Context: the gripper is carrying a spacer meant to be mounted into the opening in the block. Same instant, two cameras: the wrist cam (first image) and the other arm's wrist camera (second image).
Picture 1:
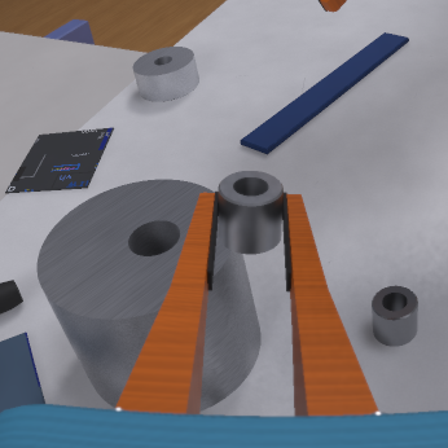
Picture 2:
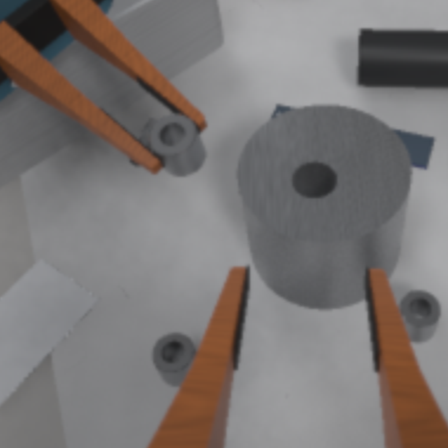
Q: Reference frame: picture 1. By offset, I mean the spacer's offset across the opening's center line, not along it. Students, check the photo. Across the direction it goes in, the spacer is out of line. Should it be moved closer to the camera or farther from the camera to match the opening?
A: Farther
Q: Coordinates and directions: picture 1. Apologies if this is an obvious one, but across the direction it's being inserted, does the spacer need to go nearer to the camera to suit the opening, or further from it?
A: further
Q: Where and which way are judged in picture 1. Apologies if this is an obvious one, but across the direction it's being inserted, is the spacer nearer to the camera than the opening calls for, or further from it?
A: nearer
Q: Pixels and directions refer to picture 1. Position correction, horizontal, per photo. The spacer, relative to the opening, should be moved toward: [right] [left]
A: Left
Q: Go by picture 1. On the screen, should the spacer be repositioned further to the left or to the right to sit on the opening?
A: It should be repositioned further to the left.
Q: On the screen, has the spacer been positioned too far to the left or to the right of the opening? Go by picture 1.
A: It has been positioned too far to the right.
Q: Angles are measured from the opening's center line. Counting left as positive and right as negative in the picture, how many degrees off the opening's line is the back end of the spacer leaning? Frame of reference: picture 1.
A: -11°
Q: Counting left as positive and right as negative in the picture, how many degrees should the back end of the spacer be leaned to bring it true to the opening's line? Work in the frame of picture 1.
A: 11°
